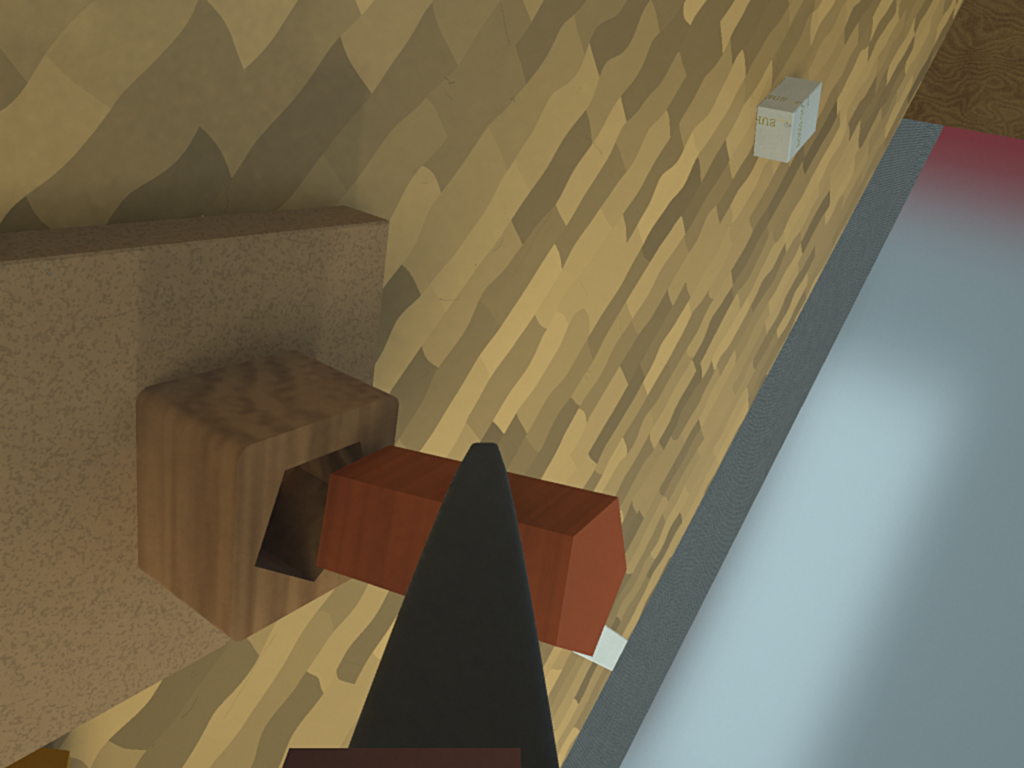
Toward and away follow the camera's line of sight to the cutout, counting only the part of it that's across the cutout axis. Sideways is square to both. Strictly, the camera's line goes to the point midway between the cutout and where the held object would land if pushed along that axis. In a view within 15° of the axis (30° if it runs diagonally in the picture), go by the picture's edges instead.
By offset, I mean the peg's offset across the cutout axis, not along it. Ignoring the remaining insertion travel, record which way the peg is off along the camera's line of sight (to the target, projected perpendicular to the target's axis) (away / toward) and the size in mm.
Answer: Away, 7.6 mm
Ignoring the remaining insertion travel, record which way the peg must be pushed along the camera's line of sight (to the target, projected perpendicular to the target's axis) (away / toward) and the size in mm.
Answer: Toward, 7.6 mm
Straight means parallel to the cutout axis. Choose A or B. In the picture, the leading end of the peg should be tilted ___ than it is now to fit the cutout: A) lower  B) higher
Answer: B
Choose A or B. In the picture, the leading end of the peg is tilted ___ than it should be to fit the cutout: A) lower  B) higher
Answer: A
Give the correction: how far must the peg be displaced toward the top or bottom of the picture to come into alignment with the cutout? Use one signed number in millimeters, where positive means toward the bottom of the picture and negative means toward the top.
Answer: +4.4 mm
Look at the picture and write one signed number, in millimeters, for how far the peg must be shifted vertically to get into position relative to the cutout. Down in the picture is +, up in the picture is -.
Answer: +4.4 mm
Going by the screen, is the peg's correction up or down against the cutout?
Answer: The correction is down on the screen.
